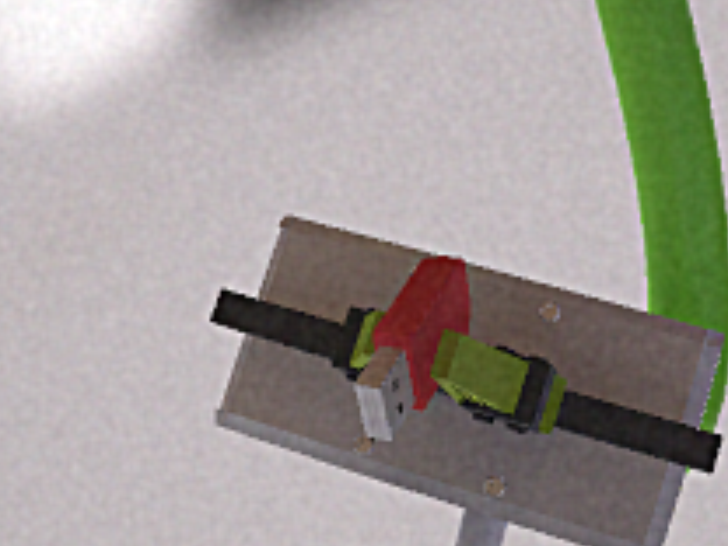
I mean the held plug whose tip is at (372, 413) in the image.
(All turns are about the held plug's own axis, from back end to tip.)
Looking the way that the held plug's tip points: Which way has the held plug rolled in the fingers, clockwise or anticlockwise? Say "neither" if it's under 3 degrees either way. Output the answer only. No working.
Clockwise
